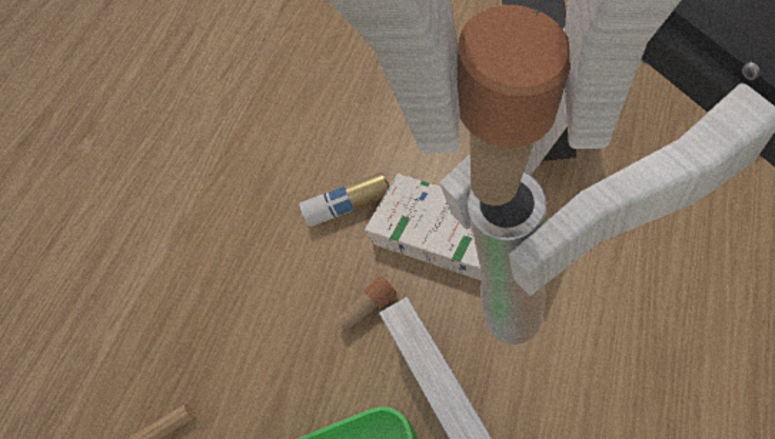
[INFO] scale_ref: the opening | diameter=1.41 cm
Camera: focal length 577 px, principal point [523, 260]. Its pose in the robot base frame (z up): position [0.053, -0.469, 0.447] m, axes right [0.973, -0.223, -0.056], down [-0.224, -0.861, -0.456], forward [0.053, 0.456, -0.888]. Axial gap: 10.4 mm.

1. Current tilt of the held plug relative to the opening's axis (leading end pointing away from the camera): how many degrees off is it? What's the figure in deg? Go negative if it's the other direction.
-1
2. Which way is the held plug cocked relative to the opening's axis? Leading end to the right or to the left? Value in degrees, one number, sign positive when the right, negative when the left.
-7
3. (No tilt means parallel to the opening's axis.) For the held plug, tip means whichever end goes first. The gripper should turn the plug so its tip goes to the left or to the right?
So the tip goes to the right.
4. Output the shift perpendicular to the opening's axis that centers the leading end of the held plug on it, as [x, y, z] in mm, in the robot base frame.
[2.7, -0.3, -0.1]
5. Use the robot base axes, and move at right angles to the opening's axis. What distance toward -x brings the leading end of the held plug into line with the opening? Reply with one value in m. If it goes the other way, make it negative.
-0.0027
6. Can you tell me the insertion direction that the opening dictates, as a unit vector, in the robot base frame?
[-0.03, 0.11, -0.99]
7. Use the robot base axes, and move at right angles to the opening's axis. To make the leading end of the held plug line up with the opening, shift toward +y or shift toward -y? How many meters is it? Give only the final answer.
-y, 0.0003 m
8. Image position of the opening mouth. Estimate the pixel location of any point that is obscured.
[507, 202]
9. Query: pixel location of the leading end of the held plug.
[494, 184]
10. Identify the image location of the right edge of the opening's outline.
[534, 200]
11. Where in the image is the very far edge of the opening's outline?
[504, 178]
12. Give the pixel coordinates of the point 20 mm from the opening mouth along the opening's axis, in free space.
[504, 162]
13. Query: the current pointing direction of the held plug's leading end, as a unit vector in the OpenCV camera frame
[-0.13, 0.38, 0.92]
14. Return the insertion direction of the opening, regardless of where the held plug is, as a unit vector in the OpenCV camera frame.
[0.00, 0.36, 0.93]
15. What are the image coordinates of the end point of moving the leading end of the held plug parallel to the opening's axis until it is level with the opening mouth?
[496, 204]
